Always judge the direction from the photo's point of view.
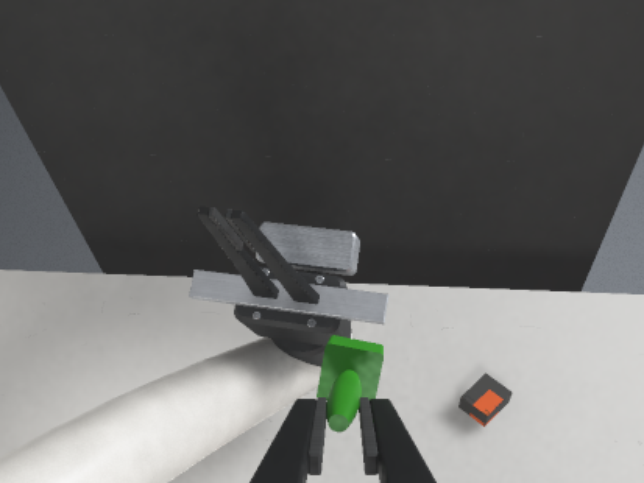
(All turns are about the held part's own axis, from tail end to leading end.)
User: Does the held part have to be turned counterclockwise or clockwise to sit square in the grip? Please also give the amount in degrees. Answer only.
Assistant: counterclockwise, 10°
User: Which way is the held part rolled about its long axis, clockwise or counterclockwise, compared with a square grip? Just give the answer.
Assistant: clockwise
